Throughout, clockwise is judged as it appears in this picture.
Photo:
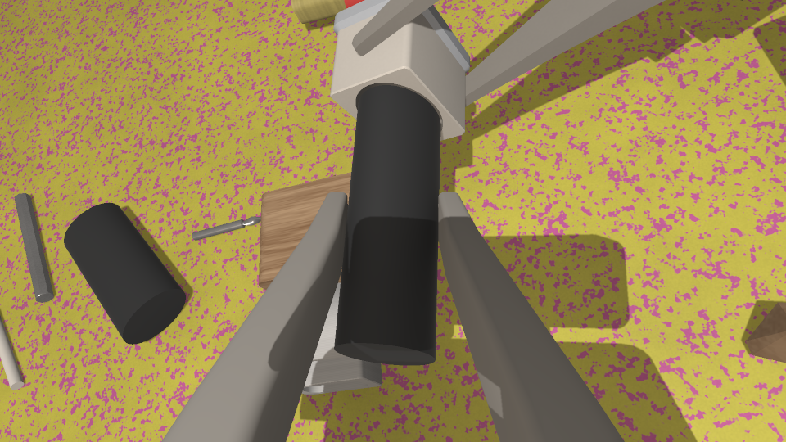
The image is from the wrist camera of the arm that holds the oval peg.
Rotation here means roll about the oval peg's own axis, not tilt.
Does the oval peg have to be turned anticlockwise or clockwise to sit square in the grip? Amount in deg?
Clockwise, 25.6°
